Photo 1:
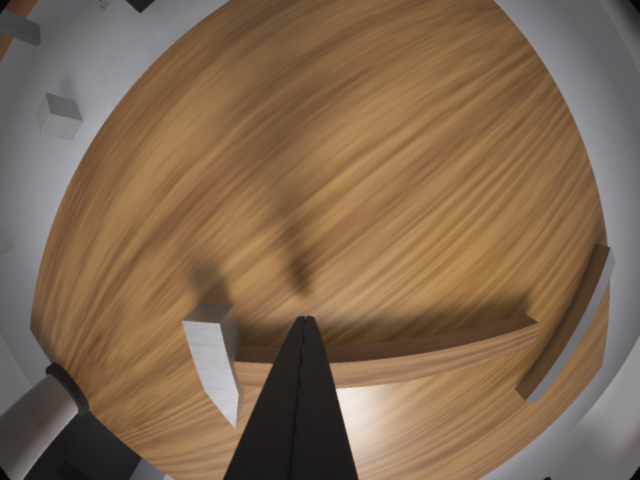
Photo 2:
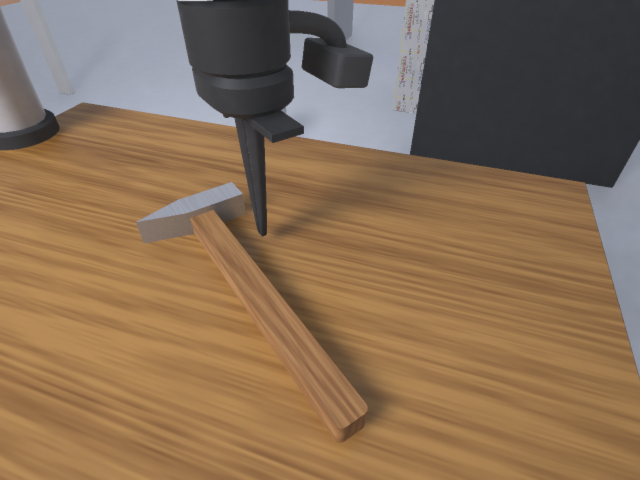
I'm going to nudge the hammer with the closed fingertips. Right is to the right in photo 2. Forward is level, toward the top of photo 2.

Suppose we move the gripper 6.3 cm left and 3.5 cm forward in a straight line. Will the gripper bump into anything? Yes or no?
Yes
